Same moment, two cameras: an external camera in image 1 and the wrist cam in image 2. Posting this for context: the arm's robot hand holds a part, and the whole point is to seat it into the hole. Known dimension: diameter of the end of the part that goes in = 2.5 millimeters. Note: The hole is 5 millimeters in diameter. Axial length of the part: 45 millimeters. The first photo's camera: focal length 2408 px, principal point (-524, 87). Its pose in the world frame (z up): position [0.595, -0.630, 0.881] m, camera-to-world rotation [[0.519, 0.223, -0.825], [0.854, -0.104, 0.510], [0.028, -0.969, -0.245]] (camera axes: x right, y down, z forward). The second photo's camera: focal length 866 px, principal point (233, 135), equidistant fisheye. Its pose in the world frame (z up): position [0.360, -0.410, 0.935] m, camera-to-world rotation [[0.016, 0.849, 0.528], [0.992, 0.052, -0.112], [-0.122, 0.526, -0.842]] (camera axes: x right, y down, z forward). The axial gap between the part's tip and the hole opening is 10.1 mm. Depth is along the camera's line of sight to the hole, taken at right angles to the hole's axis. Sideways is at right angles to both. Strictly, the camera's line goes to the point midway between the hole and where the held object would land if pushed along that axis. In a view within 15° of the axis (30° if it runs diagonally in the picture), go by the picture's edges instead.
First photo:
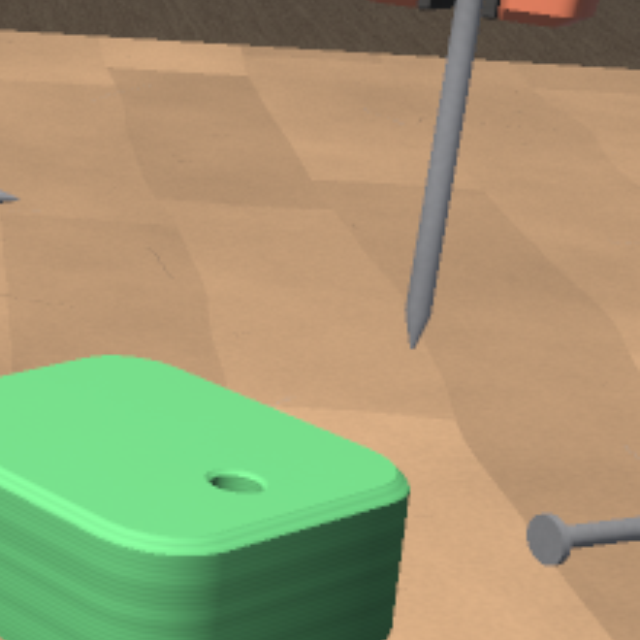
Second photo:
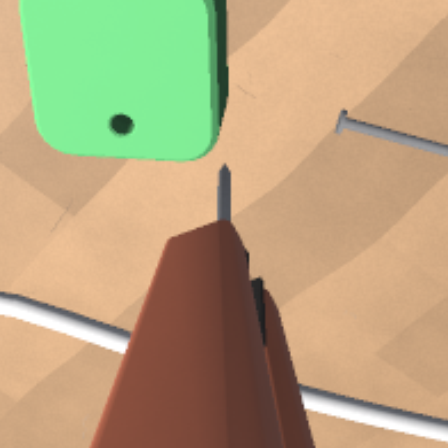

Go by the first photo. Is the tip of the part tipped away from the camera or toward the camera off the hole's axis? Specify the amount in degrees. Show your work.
If it were straight, the part would be seen about 72° from end-on
It's seen about 79° from end-on
Its rear end leans 79 - 72 = 7° away from the camera, so its tip points toward the camera
Final answer: Toward, 7°
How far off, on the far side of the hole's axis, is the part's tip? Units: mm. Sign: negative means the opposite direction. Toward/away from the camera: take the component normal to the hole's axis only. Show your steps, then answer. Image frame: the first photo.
The first photo: tip at (412, 348), hole at (237, 480)
The second photo: tip at (224, 164), hole at (122, 125)
Let g be the gap along the axis, d the offset away from the first photo's camera, and s the offset to the right in the first photo
s ≈ 14.5 mm
In the first photo it looks 15.5 mm out along the axis: 0.93 g + 0.37 d - 0.01 s = 15.5
In the second photo it looks -1.3 mm out along the axis: 0.56 g - 0.73 d + 0.38 s = -1.3
Solving: g = 10.0 mm, d = 17.0 mm
Final answer: 17.0
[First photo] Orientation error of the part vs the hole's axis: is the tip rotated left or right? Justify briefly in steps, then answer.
Tip at (412, 348)
30 mm back along its center line: (461, 52)
If it were straight, that would be at (450, 56)
The difference has a component of 11.7 px right
At about 11.07 px/mm, that's 11.7 / 11.07 = 1.1 mm
Its rear end leans asin(1.1 / 30) = 2° that way, so its tip points left
Final answer: Left
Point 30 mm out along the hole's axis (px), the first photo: (271, 182)
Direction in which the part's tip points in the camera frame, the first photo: [-0.11, 0.98, 0.14]
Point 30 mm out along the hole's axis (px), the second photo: (83, 214)
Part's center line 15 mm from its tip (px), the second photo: (224, 208)
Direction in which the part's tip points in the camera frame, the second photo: [0.00, -0.48, 0.87]
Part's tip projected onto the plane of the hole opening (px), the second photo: (231, 136)
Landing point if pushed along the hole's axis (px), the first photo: (399, 443)
